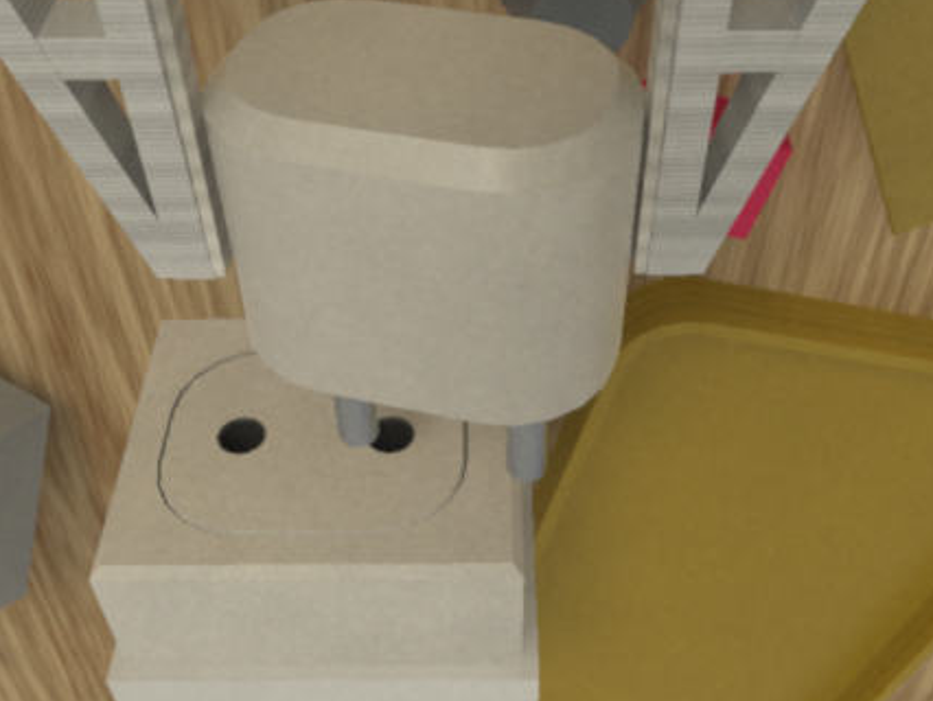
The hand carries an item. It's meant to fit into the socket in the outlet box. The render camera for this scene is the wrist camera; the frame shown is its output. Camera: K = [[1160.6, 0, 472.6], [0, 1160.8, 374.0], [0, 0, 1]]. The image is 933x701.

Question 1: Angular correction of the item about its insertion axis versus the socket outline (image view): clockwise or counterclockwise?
counterclockwise
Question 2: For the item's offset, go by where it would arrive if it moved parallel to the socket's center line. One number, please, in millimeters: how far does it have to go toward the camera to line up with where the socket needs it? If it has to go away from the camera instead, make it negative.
-17.9 mm
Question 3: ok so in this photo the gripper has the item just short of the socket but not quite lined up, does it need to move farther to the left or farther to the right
farther to the left
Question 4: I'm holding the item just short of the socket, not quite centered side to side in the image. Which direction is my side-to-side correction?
Leftward.
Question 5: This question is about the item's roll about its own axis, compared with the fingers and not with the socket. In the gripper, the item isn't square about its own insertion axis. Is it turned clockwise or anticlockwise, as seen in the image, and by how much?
clockwise, 15.2°
